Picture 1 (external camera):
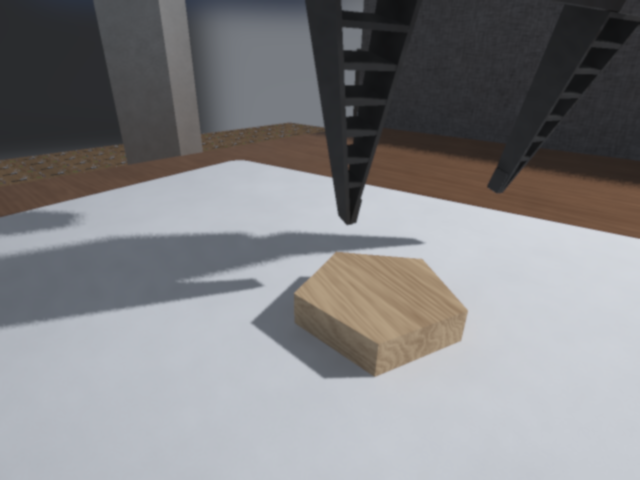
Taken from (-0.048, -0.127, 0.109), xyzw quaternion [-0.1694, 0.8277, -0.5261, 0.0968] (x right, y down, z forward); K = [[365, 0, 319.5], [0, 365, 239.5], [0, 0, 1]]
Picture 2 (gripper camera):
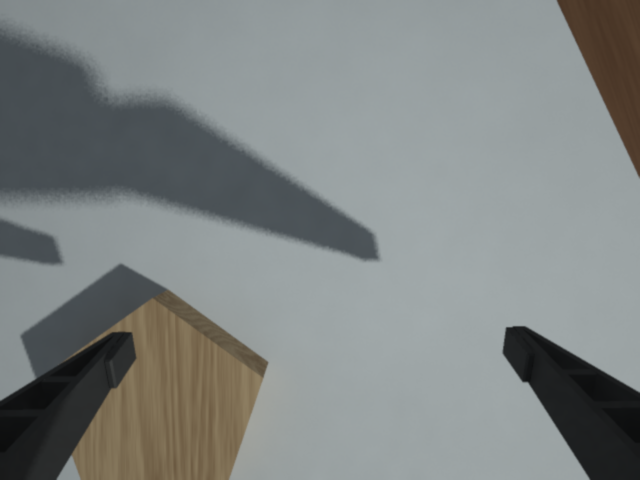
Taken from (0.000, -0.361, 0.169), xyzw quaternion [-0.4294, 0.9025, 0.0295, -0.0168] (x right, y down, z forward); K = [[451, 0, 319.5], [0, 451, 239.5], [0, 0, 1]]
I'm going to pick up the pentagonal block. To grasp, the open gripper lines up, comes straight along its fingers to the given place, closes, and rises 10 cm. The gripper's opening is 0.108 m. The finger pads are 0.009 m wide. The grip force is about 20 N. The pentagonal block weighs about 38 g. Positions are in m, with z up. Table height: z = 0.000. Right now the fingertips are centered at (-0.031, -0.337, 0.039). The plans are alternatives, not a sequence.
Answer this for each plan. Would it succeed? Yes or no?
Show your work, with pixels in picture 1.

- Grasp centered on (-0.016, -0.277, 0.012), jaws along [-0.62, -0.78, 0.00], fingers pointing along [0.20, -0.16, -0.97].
Open fingertips: (271, 322) and (453, 265)
Their height above the table: 0.012 m
Way in: clear.
The fingers overlap it by 0.006 m from their tips.
Width at the pads: 0.072 m
Once gripped, the pads press on it about 20° from head-on.
Weight: about 38 g
Center of mass: (377, 301)
The pads can hold that.
Answer: Yes

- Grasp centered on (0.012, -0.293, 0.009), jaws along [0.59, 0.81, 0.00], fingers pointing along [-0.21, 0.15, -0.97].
Open fingertips: (238, 295) and (403, 246)
Their height above the table: 0.009 m
Way in: clear.
The fingers overlap it by 0.008 m from their tips.
They meet a corner or a slope.
That's too steep for friction to hold.
Answer: No

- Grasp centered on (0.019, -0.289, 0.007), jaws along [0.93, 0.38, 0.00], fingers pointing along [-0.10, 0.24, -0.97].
Open fingertips: (218, 269) and (414, 273)
Their height above the table: 0.007 m
Way in: a finger hits the pentagonal block at (416, 258).
Answer: No

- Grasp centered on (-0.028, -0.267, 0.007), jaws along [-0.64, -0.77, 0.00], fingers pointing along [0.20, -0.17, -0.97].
Open fingertips: (285, 352) and (476, 287)
Their height above the table: 0.007 m
Way in: clear.
The fingers overlap it by 0.011 m from their tips.
Width at the pads: 0.062 m
Once gripped, the pads press on it about 20° from head-on.
Weight: about 38 g
Center of mass: (377, 301)
The pads can hold that.
Answer: Yes

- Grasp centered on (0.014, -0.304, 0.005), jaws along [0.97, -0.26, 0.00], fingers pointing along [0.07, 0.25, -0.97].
Open fingertips: (269, 240) and (422, 298)
Their height above the table: 0.005 m
Way in: a finger hits the pentagonal block at (434, 272).
Answer: No
